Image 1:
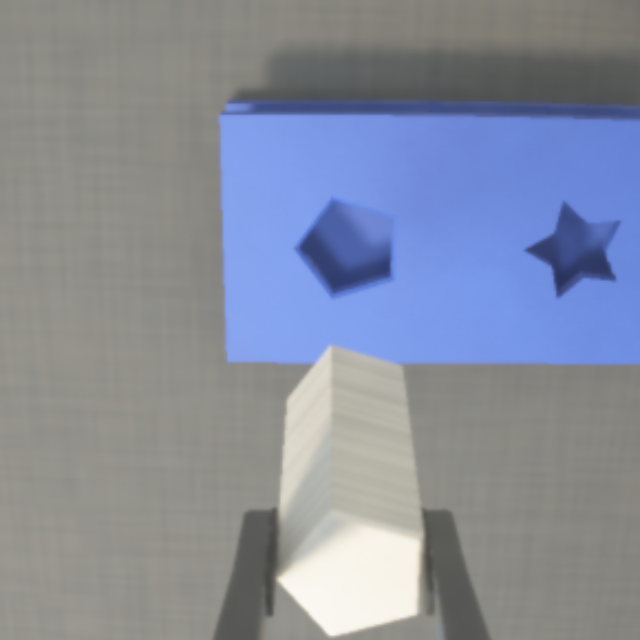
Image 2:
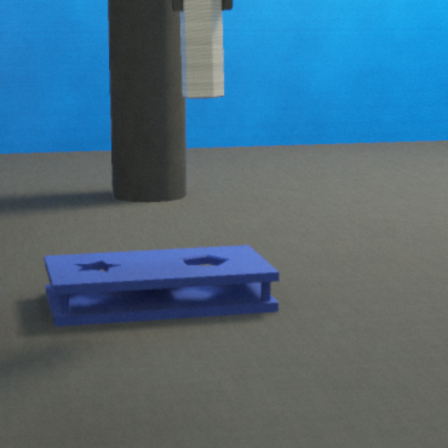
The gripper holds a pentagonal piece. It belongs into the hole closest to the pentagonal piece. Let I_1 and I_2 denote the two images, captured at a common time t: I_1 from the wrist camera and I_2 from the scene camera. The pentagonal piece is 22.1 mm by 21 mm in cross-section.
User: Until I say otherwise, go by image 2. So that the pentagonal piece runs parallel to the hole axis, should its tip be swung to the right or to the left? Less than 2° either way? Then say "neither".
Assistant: neither
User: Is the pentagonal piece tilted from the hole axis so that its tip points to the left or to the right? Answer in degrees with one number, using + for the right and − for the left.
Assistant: 1
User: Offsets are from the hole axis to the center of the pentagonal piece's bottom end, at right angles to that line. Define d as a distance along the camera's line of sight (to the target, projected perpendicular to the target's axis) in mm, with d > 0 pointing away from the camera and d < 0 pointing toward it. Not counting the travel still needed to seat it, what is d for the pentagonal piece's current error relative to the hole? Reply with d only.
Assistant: 1.7
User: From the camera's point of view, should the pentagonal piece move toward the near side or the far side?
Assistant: Toward the near side.
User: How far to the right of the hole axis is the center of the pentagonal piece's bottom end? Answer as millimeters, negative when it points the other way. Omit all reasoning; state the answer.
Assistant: -0.2
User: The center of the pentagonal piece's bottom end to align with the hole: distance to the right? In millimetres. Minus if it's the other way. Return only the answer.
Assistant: 0.2
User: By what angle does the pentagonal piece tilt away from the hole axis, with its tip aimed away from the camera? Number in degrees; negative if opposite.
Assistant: -2
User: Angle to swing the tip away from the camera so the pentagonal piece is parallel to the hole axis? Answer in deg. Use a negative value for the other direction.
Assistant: 2
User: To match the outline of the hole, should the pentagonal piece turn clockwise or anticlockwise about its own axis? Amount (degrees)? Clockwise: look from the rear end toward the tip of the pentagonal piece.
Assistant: 0°
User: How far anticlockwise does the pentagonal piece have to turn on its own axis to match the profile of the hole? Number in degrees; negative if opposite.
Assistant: 0
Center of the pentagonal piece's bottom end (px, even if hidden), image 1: (350, 397)
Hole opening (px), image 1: (350, 248)
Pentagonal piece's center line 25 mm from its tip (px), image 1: (352, 464)
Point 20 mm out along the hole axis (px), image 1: (350, 273)
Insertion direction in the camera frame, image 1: [0.01, -0.36, 0.93]
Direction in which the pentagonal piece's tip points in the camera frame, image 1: [0.00, -0.40, 0.92]
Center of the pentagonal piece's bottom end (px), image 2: (202, 97)
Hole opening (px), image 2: (204, 260)
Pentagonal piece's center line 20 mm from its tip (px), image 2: (201, 58)
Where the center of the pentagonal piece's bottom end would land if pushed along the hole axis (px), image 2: (204, 259)
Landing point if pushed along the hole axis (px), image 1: (349, 255)
